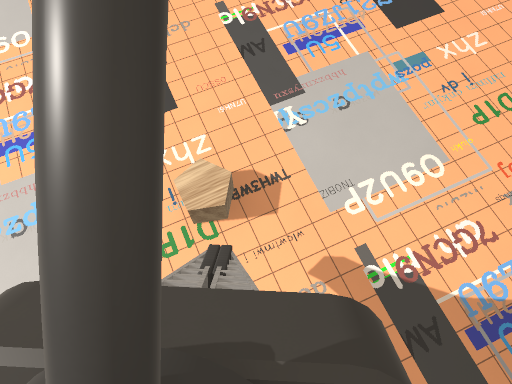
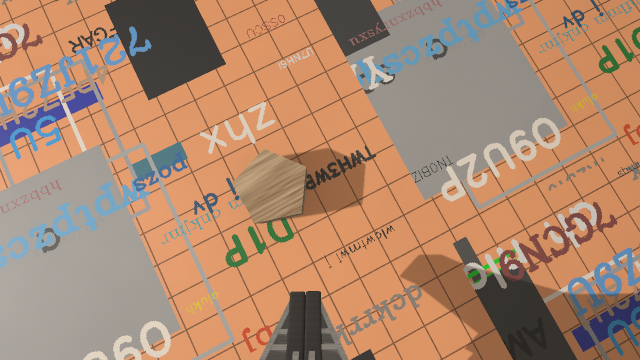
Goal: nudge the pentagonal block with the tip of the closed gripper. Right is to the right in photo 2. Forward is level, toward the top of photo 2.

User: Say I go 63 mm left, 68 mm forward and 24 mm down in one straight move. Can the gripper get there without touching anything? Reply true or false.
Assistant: true
